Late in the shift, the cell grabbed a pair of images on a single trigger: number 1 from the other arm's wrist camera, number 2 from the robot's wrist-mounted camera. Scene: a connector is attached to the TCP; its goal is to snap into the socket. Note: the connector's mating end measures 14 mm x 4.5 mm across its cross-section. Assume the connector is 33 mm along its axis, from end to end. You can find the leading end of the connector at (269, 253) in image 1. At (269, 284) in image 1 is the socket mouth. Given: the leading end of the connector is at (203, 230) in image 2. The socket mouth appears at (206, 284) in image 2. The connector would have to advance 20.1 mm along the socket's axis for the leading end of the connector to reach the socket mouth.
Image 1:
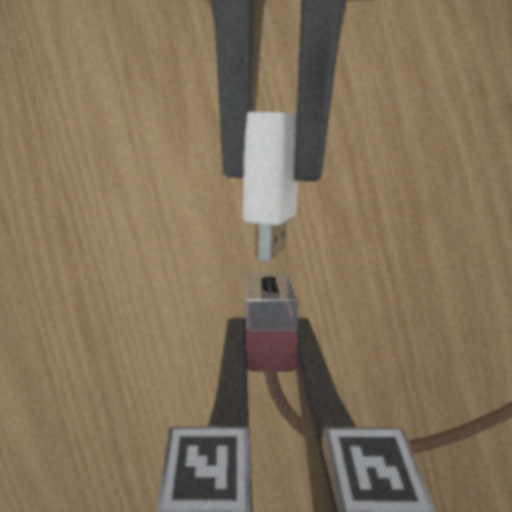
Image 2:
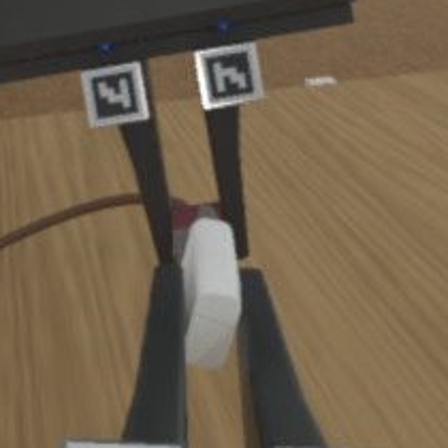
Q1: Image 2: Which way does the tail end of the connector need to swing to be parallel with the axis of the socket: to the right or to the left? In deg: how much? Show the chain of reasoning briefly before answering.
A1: Tip at (203, 230)
30 mm back along its center line: (210, 318)
If it were straight, that would be at (213, 317)
The difference has a component of 3.9 px to the left
At about 5.1 px/mm, that's 3.9 / 5.1 = 0.8 mm
Its tail end leans asin(0.8 / 30) = 2° that way, so its tip points to the right
Answer: 2 degrees right
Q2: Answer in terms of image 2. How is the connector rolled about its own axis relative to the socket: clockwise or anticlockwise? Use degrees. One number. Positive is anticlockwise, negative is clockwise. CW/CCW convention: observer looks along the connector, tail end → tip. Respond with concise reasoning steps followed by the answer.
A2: Across its tip, its midline runs from (194, 228) to (212, 232)
Matched to the socket, that would run from (194, 231) to (212, 228)
So it's rolled about 22° clockwise
Answer: -22
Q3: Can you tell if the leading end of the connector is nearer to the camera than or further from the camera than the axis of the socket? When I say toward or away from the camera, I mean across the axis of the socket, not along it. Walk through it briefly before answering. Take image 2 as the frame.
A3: Image 2: tip at (203, 230), socket at (206, 284)
Image 1: tip at (269, 253), socket at (269, 284)
Let g be the gap along the axis, d the offset away from image 2's camera, and s the offset to the right in image 2
s ≈ 0.7 mm
In image 2 it looks -12.2 mm out along the axis: 0.61 g + 0.79 d = -12.2
In image 1 it looks 7.4 mm out along the axis: 0.93 g + 0.37 d - 0.01 s = 7.4
Solving: g = 20.4 mm, d = -31.2 mm
Answer: Nearer
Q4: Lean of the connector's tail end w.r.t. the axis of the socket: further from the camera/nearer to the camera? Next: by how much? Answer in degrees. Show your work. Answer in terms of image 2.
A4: If it were straight, the connector would be seen about 33° from end-on
It's seen about 34° from end-on
Its tail end leans 34 - 33 = 1° further from the camera, so its tip points nearer to the camera
Answer: 1 degree further
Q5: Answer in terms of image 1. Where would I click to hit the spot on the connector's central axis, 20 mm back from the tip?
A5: (272, 171)
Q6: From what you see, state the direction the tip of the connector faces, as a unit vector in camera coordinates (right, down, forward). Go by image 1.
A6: [-0.02, 0.99, 0.13]
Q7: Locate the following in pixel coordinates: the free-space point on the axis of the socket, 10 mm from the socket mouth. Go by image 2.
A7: (209, 308)
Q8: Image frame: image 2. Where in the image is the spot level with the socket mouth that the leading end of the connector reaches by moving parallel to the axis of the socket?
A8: (198, 188)
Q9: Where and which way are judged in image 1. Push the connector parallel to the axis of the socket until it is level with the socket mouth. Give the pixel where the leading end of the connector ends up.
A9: (268, 330)
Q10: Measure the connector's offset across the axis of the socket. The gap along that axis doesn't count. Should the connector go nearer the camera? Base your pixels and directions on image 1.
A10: No
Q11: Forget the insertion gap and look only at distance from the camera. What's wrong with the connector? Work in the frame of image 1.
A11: Too close to the camera.
